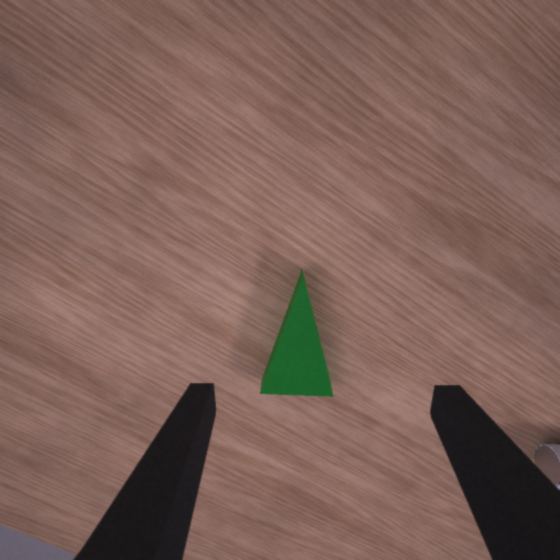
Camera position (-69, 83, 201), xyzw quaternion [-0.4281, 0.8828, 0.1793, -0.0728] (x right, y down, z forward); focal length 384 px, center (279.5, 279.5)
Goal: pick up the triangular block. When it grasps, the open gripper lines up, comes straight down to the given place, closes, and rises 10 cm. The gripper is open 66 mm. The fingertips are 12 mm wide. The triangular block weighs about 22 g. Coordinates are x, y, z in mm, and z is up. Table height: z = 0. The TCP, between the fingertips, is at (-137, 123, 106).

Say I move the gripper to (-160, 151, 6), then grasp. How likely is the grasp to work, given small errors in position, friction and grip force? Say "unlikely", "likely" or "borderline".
likely

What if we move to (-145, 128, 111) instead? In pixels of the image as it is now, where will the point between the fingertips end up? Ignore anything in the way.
(328, 431)

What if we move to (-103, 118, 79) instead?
(271, 273)

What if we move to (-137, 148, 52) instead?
(268, 345)

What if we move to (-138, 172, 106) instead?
(208, 469)
